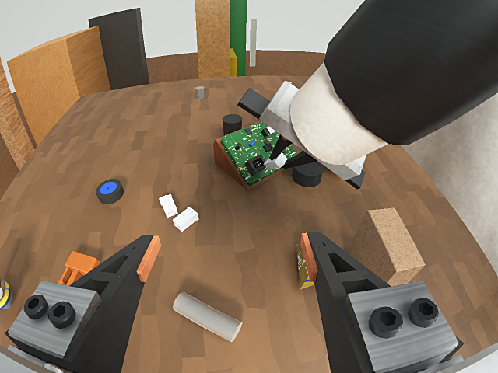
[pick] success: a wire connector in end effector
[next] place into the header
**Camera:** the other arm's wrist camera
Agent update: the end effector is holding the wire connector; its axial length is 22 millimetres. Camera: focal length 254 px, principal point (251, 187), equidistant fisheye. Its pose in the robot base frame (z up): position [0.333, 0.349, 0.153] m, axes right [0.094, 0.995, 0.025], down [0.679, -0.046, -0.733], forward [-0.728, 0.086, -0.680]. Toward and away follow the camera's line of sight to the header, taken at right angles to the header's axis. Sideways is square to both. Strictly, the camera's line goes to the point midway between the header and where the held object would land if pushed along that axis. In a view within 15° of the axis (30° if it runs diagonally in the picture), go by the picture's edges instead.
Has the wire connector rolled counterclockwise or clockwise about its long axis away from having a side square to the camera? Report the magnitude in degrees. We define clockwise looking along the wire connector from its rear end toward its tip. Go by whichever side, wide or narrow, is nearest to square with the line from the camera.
31 degrees counterclockwise

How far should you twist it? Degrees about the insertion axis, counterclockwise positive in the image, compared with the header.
-20

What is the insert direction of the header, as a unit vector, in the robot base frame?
[-0.45, -0.32, -0.84]

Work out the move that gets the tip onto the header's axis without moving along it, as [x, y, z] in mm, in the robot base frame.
[-3.4, -6.4, 4.2]

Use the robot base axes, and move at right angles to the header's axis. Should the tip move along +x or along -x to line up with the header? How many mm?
3.4 mm -x

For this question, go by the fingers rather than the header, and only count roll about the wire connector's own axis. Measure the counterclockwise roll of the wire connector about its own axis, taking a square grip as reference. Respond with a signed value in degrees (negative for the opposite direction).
-10

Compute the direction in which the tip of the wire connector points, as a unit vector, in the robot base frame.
[-0.66, -0.39, -0.65]

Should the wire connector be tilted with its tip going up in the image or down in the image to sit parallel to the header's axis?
Down

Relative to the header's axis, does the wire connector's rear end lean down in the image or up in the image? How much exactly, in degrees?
15 degrees down
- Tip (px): (269, 163)
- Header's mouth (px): (258, 163)
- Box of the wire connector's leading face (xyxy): [263, 156, 275, 170]
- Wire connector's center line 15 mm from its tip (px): (277, 161)
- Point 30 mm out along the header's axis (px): (270, 150)
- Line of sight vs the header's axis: 35 degrees
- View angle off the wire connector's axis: 33 degrees
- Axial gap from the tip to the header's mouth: 12.8 mm
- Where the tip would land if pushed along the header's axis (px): (264, 167)
